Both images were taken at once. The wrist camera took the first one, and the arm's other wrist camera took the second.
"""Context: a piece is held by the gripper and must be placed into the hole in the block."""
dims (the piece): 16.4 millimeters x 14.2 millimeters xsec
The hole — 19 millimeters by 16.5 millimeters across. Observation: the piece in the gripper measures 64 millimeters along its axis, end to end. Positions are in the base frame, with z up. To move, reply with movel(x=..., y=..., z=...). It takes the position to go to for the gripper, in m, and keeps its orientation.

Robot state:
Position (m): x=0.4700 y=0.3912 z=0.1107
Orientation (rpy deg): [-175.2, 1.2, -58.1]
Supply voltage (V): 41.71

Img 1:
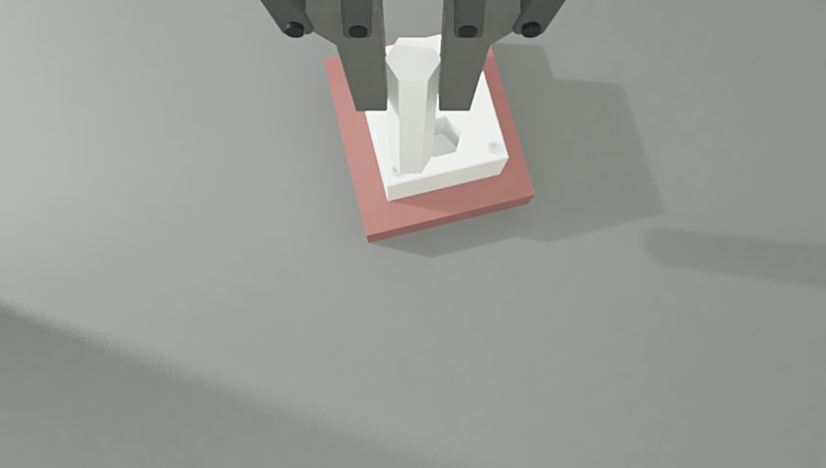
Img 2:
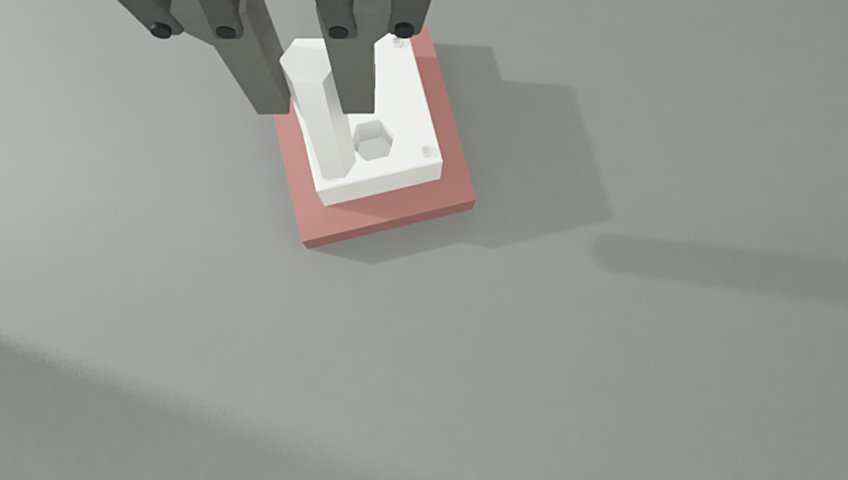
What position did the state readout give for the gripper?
x=0.4700 y=0.3912 z=0.1107
